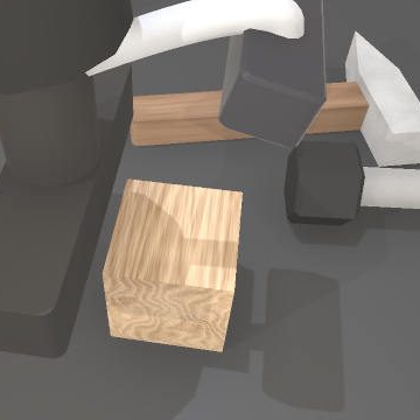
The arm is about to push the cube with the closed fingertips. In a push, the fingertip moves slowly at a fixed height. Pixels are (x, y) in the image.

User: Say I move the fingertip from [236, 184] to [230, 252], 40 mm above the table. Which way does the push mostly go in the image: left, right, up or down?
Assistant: down

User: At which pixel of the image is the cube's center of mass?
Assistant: [175, 265]

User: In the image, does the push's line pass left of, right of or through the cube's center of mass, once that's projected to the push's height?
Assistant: Right of it

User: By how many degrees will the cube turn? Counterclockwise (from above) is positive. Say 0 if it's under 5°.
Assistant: -35
